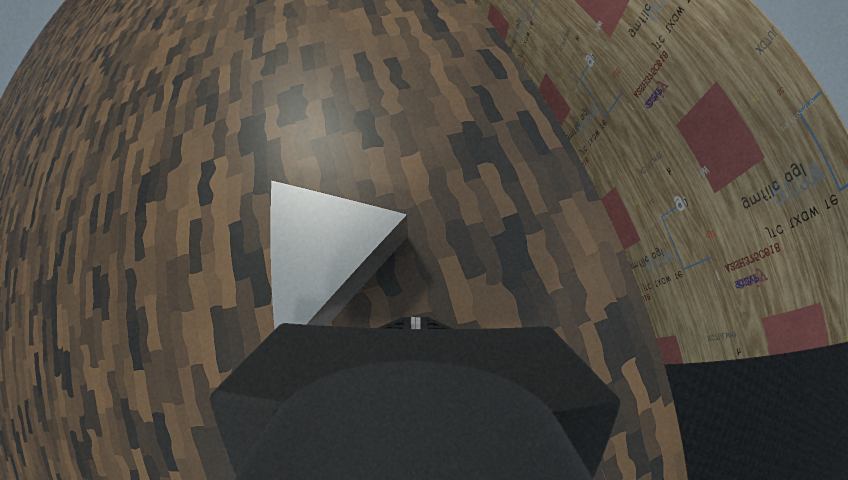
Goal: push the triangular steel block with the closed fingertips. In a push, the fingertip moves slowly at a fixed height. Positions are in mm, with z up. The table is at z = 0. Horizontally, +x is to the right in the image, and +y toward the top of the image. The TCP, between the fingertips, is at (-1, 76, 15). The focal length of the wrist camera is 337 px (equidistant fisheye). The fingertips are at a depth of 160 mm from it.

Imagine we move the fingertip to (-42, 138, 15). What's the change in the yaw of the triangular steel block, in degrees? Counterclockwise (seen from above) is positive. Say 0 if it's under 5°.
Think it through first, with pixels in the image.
The push goes from (415, 321) to (342, 204).
In the image, it goes mostly up.
The center of mass is at (322, 255).
The push's line passes right of the center of mass.
Pushing up, right of the center of mass, turns it counterclockwise.
Answer: 40
